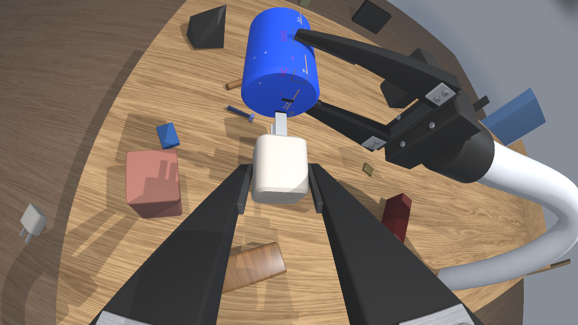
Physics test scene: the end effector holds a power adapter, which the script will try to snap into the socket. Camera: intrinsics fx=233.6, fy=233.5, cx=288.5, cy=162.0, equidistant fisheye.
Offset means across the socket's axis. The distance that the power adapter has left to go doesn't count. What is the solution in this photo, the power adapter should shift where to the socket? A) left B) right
B
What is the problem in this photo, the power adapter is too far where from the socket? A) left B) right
A
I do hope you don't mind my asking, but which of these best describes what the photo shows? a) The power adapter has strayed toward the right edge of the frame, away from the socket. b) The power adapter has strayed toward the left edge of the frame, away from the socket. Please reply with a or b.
b
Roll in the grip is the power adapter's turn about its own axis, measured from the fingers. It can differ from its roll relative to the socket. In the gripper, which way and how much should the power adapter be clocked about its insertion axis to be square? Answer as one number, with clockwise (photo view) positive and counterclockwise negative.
-13°
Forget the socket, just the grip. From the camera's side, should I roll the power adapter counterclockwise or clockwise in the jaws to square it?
counterclockwise
